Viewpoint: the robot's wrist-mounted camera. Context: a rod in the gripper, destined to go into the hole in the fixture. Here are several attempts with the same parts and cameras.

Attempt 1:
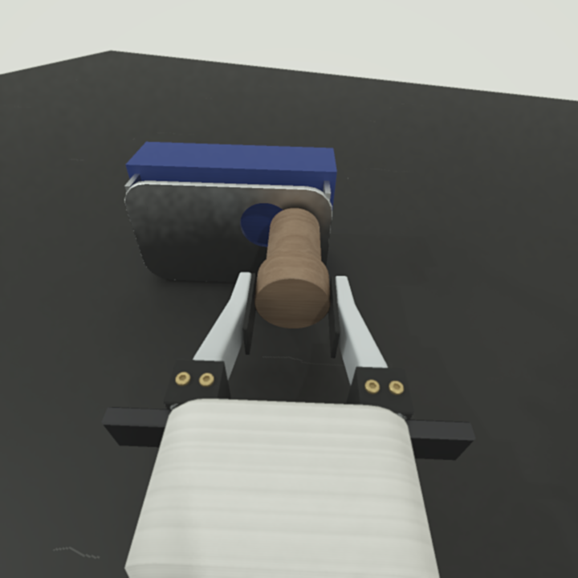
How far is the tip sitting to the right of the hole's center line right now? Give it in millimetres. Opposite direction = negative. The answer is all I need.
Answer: +17.0
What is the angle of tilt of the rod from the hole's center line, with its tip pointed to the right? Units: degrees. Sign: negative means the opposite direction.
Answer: -0.5
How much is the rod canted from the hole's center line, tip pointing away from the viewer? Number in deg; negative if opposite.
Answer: -3.0
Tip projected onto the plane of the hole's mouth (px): [294, 227]

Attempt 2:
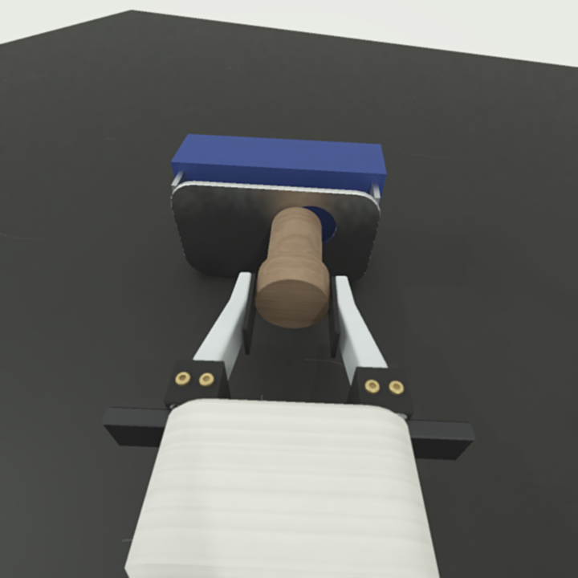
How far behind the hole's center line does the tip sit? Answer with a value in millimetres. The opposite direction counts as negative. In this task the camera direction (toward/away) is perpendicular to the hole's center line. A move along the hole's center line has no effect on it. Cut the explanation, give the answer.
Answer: +0.7
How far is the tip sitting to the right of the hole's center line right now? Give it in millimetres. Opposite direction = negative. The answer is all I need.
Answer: -7.8
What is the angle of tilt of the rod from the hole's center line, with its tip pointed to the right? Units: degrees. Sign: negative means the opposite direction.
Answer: -1.7
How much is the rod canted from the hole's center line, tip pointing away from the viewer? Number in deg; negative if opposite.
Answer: +1.2
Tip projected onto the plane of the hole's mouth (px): [296, 227]

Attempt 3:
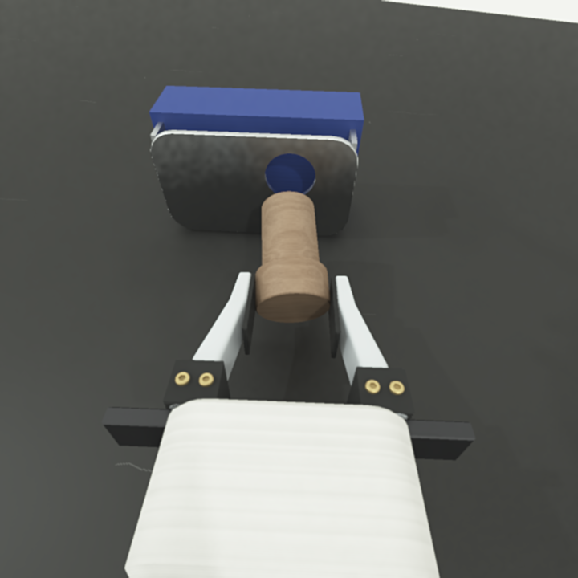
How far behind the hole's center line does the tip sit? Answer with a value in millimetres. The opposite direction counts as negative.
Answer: +3.0
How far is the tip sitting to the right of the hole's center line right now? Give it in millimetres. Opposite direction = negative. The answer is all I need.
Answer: +0.4
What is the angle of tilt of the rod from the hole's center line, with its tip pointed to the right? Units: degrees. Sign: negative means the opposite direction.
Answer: -6.9
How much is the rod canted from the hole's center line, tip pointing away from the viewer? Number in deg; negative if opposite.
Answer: -11.6
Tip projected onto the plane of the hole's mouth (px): [290, 181]
